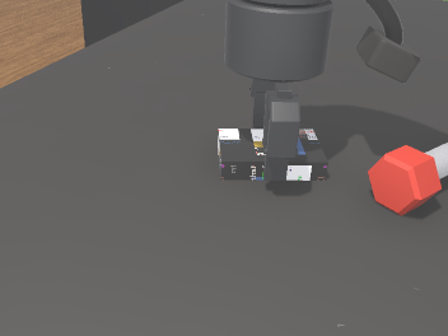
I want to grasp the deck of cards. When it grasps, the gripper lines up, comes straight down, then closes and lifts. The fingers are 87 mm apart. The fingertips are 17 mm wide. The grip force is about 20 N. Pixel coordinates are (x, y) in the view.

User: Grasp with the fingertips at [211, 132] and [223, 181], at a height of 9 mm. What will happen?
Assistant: It's held firmly, and lifts cleanly.
